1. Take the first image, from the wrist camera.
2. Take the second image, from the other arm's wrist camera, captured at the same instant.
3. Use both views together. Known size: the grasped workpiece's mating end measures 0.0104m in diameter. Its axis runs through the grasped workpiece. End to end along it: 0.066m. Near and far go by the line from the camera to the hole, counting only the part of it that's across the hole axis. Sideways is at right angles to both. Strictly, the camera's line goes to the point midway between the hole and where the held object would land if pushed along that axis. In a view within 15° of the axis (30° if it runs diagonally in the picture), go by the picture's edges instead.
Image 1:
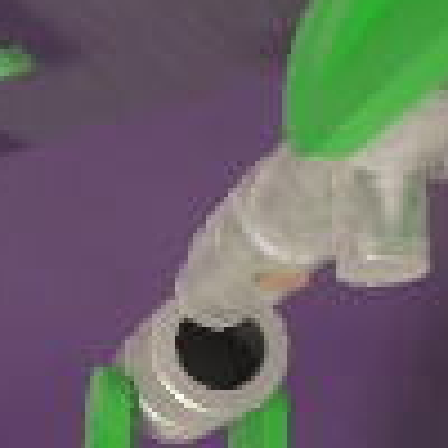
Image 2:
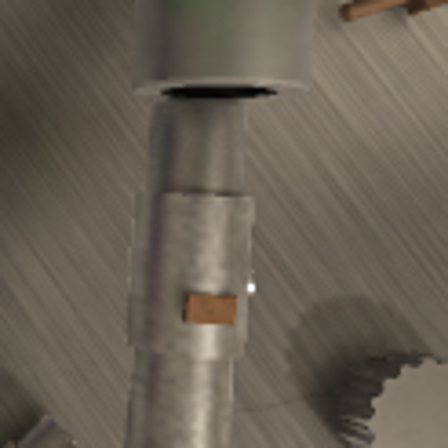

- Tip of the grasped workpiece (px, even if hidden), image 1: (214, 290)
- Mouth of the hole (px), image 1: (220, 346)
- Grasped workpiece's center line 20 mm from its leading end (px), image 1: (269, 234)
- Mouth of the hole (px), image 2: (217, 92)
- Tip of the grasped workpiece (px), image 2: (198, 103)
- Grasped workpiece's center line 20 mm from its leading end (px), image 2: (187, 276)
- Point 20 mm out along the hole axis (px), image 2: (210, 278)
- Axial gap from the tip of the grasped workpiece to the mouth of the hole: 0.0004 m
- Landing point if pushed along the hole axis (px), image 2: (198, 99)
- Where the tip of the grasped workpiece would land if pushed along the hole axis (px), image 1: (213, 291)
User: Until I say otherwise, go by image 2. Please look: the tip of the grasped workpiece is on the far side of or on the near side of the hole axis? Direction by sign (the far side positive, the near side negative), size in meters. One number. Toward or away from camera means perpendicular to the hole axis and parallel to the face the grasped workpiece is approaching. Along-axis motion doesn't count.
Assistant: 0.0069
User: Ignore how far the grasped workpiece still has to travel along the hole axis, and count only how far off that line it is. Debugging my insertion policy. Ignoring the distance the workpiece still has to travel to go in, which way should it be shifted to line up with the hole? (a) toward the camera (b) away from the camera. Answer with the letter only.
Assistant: a
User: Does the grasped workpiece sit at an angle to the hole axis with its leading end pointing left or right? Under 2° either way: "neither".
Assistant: neither
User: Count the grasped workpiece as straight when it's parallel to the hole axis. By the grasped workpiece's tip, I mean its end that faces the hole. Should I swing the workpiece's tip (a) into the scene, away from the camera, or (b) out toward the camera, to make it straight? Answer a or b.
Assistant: a
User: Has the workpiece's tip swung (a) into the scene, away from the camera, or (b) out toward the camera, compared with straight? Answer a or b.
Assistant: b
